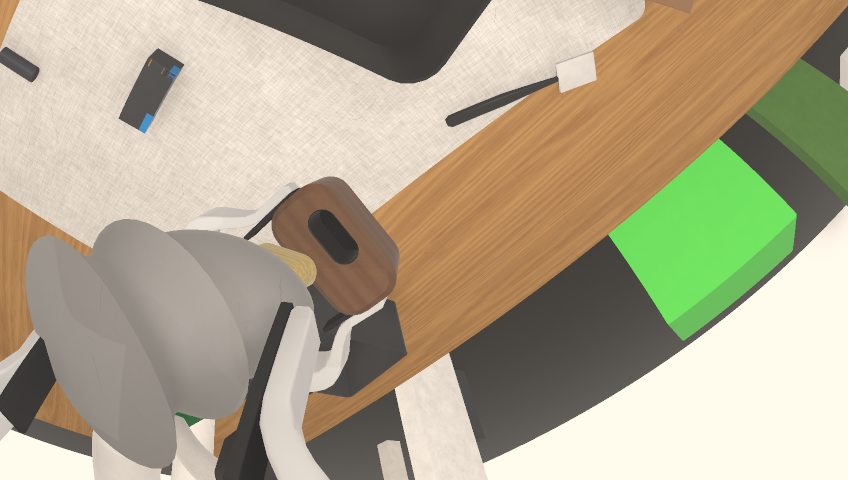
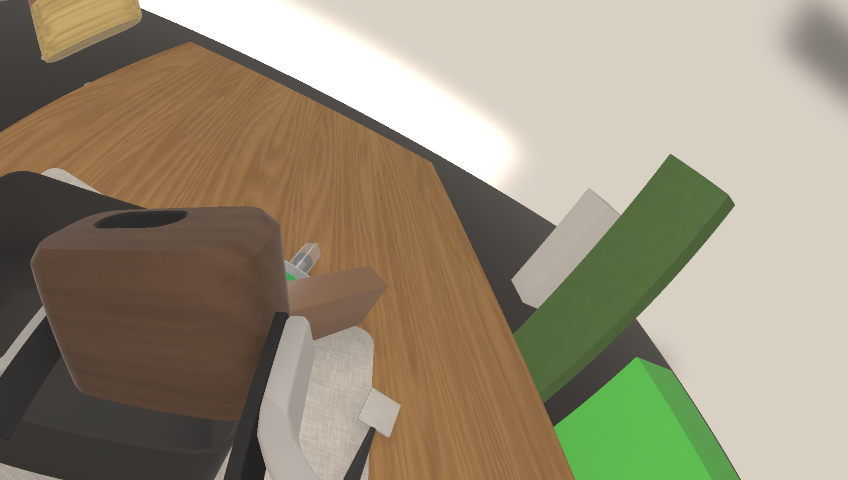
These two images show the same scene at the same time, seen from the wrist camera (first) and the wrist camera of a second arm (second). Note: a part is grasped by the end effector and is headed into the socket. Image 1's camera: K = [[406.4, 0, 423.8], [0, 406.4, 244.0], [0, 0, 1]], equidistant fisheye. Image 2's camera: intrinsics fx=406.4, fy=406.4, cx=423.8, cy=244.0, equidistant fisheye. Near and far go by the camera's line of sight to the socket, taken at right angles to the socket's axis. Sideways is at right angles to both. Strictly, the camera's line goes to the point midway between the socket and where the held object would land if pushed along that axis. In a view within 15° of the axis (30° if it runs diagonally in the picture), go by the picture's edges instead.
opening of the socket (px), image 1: [333, 237]
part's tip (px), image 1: [286, 263]
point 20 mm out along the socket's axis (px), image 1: [318, 254]
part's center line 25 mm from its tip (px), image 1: [217, 292]
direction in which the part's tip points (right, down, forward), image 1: [0.27, -0.19, 0.94]
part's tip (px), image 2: [93, 40]
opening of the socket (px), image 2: [138, 219]
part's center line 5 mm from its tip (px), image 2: [86, 13]
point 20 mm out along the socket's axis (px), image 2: [125, 103]
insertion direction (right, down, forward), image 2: [-0.02, 0.94, 0.35]
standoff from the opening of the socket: 31.6 mm
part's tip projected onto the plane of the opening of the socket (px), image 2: [109, 225]
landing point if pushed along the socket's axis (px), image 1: [316, 233]
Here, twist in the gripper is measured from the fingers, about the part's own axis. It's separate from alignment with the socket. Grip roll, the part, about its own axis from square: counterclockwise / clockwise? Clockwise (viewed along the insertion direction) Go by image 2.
clockwise
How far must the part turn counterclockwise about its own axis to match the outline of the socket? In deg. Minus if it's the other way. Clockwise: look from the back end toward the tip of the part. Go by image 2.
-40
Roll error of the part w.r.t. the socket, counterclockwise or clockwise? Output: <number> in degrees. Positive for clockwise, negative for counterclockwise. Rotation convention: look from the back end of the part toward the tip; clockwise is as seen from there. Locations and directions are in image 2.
-40
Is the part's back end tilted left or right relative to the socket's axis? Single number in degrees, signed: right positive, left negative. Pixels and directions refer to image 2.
-17
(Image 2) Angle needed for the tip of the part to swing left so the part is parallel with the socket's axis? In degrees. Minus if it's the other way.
17
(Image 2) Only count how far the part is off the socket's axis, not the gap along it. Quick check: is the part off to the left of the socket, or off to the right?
It's off to the left.
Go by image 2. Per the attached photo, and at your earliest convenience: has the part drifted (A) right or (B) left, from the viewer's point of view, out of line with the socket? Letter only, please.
B
